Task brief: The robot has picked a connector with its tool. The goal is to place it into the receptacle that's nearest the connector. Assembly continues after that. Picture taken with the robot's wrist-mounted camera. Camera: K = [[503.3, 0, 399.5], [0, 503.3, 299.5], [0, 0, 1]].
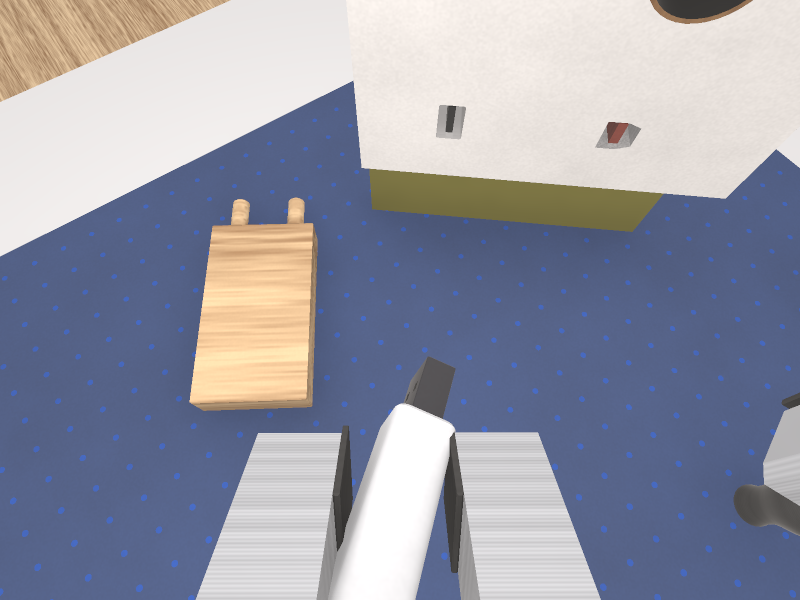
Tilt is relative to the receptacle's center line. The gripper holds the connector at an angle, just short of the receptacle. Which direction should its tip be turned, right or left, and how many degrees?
Left, 10 degrees

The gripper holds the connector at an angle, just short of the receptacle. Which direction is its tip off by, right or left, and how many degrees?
Right, 10 degrees

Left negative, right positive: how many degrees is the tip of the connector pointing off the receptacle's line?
10°

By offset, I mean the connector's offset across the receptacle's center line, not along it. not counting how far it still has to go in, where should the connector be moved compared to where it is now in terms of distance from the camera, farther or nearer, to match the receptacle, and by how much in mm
nearer, 2.0 mm

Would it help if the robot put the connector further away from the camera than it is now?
No

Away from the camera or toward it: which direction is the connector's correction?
Toward the camera.

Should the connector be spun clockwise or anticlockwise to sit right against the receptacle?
anticlockwise

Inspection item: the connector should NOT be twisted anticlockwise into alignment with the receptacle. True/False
False

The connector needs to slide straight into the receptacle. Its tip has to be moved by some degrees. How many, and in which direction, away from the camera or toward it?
19 degrees, toward the camera.

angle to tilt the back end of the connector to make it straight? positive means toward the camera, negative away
-19°

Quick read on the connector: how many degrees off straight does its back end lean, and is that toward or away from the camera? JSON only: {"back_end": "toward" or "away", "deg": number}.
{"back_end": "toward", "deg": 19}

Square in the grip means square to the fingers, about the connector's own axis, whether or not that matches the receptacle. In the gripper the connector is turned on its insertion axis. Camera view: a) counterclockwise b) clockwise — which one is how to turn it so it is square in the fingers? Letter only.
a
